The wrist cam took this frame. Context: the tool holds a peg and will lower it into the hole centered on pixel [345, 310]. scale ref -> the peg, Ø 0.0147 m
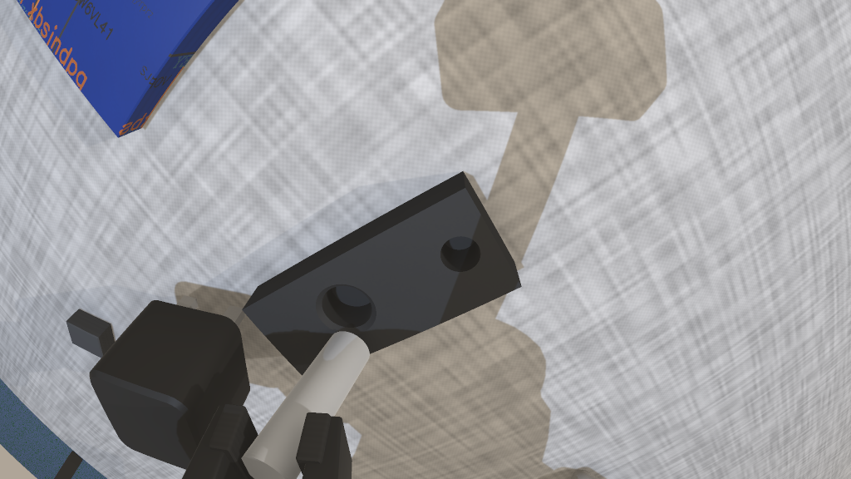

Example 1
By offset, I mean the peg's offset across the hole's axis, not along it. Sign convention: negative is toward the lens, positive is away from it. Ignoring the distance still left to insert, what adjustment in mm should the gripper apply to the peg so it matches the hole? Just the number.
-13.8

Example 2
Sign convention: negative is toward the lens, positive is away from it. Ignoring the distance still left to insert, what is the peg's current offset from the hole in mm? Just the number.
13.8

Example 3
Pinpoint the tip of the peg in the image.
(349, 348)

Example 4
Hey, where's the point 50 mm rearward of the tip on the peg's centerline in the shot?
(273, 461)

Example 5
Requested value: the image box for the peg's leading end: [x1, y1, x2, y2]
[330, 331, 369, 365]

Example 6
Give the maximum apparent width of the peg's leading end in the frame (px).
43 px

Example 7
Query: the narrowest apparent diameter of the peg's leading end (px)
28 px

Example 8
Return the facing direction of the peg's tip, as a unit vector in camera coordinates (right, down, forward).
[0.28, -0.42, 0.86]

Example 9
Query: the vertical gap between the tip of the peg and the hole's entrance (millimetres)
1.9 mm

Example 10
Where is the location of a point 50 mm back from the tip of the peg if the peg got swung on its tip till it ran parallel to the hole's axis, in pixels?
(315, 473)

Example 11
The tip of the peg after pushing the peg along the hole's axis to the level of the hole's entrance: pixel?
(350, 345)
